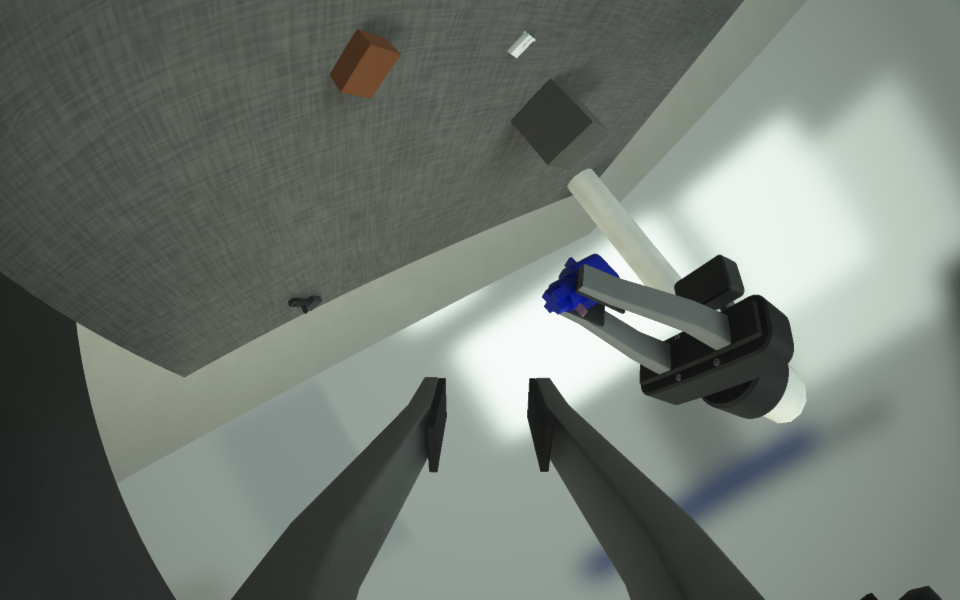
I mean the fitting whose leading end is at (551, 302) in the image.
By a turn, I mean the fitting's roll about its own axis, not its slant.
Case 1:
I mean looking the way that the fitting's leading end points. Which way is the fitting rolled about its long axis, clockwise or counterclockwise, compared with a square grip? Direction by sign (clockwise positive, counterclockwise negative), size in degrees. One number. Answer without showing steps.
12
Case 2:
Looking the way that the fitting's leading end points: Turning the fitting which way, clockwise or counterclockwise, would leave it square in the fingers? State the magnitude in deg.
counterclockwise, 12 degrees
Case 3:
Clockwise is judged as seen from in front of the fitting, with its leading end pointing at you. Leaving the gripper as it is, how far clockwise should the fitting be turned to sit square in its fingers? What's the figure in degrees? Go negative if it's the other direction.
12
